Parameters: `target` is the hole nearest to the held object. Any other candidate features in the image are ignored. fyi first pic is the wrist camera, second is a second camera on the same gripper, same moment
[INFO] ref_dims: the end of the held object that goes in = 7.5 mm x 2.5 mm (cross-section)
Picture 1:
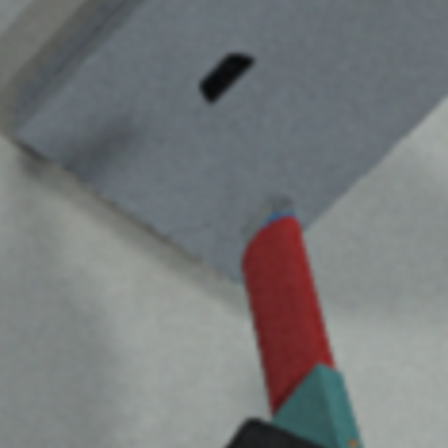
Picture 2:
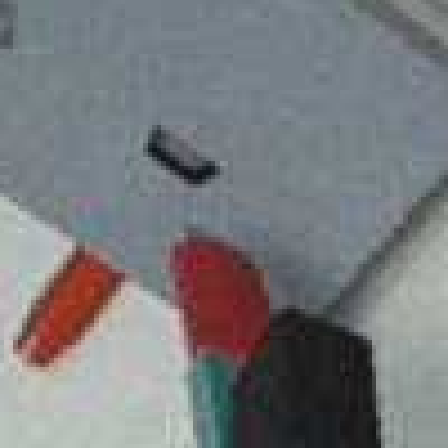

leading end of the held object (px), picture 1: (263, 216)
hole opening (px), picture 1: (224, 75)
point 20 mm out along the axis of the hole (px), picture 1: (239, 170)
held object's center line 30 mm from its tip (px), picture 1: (309, 420)
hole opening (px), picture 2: (180, 159)
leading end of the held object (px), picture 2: (210, 246)
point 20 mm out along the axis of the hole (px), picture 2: (183, 245)
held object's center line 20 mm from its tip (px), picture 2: (234, 341)
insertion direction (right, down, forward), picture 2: [-0.05, -0.45, 0.89]
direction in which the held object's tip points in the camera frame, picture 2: [-0.12, -0.40, 0.91]
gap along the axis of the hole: 25.3 mm
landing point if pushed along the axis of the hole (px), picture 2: (203, 136)
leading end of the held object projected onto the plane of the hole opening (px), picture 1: (242, 92)

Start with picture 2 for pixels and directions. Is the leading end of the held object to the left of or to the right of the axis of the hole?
right

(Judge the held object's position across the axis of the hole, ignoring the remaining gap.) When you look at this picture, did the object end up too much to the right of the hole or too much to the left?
right

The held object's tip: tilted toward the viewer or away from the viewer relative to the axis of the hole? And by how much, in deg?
away, 3°

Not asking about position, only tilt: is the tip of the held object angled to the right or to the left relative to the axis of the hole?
left

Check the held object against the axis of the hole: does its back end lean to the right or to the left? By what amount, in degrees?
right, 4°

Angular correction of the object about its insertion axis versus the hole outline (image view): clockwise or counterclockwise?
clockwise

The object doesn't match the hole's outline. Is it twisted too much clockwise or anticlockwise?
anticlockwise

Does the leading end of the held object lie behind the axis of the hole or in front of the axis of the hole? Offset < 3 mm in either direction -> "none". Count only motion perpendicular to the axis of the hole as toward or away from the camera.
none

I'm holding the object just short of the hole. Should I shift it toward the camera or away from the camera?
I should shift it away from the camera.

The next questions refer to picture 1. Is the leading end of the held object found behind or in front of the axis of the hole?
behind

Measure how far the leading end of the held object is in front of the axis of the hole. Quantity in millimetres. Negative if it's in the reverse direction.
-2.8

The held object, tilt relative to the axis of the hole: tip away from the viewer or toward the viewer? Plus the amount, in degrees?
toward, 4°

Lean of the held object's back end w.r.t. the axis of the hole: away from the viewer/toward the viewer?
away
